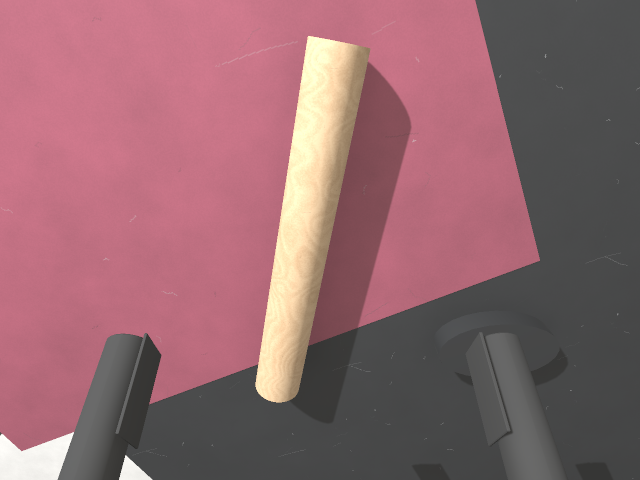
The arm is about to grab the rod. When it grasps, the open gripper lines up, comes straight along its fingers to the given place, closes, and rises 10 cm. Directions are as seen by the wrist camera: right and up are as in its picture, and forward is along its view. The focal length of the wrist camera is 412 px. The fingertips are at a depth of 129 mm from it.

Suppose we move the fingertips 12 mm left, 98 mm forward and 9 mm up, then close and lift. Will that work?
Yes

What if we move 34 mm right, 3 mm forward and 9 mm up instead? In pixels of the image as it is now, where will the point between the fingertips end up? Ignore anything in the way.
(422, 311)

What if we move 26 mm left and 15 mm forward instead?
(238, 333)

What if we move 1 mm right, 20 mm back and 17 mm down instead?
(318, 425)

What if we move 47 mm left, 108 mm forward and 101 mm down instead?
(234, 471)

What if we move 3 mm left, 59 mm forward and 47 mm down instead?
(310, 413)

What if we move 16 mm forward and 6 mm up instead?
(314, 314)

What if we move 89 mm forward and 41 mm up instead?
(316, 223)

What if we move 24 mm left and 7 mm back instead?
(234, 349)
